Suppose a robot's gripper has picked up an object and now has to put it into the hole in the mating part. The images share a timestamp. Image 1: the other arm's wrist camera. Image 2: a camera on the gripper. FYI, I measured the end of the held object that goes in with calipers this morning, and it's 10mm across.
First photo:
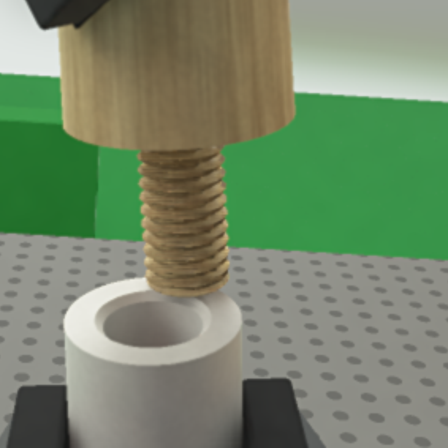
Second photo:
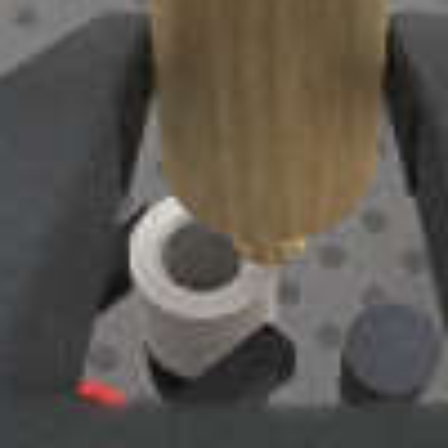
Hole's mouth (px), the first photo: (152, 317)
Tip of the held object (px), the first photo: (187, 279)
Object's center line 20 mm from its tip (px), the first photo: (178, 112)
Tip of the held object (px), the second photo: (269, 235)
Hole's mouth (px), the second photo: (202, 252)
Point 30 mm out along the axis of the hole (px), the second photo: (192, 127)
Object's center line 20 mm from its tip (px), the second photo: (269, 149)
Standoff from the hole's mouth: 0.3 mm
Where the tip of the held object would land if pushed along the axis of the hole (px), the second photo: (269, 236)
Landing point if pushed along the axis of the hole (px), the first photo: (187, 282)
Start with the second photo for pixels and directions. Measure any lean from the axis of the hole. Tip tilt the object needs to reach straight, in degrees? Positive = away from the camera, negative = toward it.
+2°
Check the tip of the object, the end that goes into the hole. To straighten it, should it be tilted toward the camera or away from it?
Away from it
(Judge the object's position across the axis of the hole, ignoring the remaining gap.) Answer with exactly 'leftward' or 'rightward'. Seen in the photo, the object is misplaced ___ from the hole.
rightward
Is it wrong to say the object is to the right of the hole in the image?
No
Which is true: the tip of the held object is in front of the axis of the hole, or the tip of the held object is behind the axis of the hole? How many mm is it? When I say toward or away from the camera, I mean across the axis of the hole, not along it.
Behind, 2.0 mm
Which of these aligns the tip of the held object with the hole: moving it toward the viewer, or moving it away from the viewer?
Toward
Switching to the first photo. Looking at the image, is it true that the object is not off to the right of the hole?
No
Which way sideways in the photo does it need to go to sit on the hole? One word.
left
